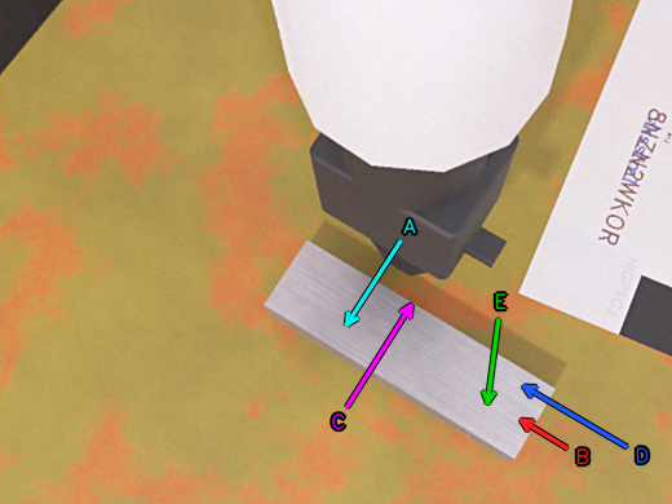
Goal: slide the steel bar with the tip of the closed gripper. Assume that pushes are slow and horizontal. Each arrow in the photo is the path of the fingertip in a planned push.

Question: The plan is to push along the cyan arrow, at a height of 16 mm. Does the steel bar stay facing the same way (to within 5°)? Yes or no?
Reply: No
